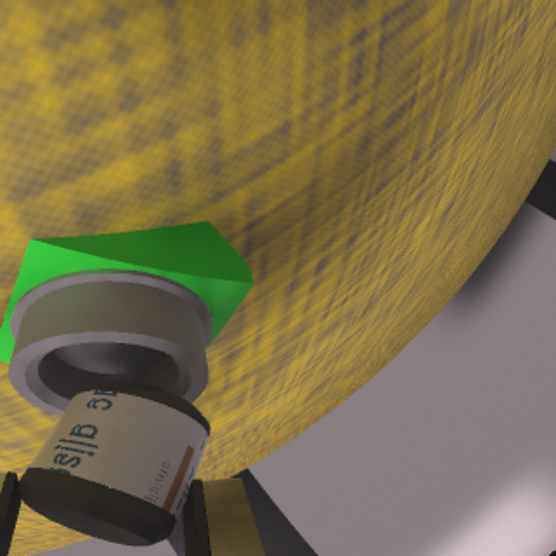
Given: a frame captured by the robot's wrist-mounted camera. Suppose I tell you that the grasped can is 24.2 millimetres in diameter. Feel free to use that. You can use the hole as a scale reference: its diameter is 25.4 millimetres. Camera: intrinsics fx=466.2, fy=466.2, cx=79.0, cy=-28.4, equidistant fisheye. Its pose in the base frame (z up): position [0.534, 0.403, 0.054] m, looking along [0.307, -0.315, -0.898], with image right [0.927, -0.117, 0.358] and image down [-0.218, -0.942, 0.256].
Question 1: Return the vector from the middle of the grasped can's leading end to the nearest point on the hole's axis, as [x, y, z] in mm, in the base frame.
[-5.8, 1.6, -3.1]
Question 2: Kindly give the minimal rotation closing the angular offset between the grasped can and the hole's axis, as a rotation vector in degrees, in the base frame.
[0, 19, -4]
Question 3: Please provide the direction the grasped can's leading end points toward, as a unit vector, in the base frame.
[0.70, -0.15, -0.69]
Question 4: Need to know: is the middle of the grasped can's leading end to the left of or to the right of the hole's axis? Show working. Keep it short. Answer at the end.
Leading end at (145, 409), hole at (107, 385)
Gap along the axis ≈ 4.7 mm
Pushed straight in, it lands at (145, 388)
Its miss has a component of 37.7 px right
Scale that way ≈ 5.69 px/mm
Offset = 37.7 / 5.69 = 6.6 mm
Final answer: Right
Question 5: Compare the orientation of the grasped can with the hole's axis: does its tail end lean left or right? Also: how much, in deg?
20 degrees left
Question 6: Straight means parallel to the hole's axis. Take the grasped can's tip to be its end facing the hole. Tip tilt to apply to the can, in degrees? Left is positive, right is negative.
+20°
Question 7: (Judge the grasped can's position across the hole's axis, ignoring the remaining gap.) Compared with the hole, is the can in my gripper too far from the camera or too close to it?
It's too far from the camera.
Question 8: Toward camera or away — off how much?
1.2 mm away from the camera.
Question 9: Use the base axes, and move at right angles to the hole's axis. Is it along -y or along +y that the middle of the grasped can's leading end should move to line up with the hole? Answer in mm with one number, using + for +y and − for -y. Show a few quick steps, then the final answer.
Move right ≈ -6.6 mm, along [0.90, -0.05, 0.44]
Move to the far side ≈ -1.2 mm, along [-0.13, -0.98, 0.14]
y: -6.6 × -0.05 + -1.2 × -0.98 = 1.5 mm
Final answer: +1.5
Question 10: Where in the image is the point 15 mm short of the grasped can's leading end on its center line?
(111, 478)
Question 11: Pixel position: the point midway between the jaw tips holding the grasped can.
(103, 494)
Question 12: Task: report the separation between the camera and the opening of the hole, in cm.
9.3 cm
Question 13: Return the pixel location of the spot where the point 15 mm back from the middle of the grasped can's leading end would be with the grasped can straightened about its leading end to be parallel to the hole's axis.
(144, 481)
